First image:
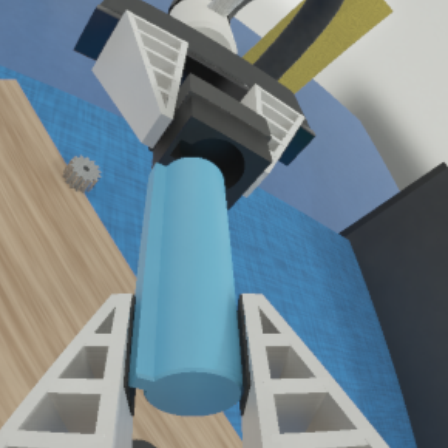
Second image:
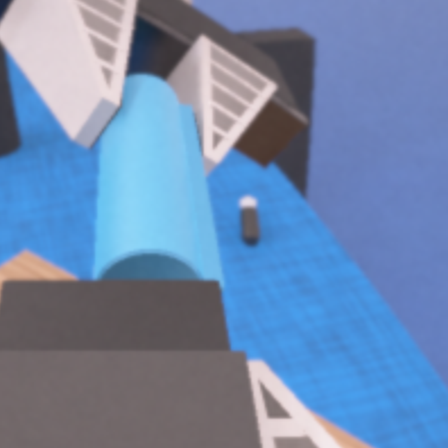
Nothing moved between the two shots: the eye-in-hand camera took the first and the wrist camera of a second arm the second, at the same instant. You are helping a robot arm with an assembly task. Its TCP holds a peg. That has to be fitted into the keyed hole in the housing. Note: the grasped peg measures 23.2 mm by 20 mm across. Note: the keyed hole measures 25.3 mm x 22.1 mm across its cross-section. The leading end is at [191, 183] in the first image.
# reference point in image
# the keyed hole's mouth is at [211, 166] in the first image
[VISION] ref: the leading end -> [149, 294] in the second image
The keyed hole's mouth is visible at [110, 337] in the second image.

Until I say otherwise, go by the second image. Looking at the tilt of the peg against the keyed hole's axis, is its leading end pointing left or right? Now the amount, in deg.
0.8° left
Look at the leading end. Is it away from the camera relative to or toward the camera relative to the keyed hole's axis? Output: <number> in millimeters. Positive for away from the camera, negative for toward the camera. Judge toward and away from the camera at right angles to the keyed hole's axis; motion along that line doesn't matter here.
2.4
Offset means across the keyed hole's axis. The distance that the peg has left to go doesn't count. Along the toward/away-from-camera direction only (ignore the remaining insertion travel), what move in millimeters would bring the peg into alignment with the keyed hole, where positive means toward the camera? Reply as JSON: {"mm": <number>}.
{"mm": 2.4}
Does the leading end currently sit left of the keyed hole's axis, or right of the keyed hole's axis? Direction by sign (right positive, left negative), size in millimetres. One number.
6.7
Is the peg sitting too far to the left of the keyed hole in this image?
No
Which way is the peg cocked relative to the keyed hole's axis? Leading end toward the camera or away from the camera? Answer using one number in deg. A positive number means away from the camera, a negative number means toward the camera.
0.6
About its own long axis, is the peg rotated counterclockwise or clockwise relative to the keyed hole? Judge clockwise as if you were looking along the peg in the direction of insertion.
Counterclockwise
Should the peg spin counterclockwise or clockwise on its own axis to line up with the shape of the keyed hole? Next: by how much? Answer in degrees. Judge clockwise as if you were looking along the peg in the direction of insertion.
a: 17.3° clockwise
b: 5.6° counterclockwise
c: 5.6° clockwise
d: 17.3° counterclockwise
c
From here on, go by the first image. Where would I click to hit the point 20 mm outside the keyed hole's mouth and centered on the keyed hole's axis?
[214, 202]
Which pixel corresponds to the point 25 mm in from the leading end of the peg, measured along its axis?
[191, 236]
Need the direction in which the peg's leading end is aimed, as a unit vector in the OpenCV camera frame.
[-0.02, -0.77, 0.64]
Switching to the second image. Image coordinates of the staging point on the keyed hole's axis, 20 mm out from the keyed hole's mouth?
[110, 258]
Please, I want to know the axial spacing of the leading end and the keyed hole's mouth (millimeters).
12.6
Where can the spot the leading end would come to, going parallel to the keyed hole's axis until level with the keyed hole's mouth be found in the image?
[152, 346]
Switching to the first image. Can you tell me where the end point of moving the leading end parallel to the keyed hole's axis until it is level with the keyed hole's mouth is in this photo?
[191, 161]
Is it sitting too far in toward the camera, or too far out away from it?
Too far in toward the camera
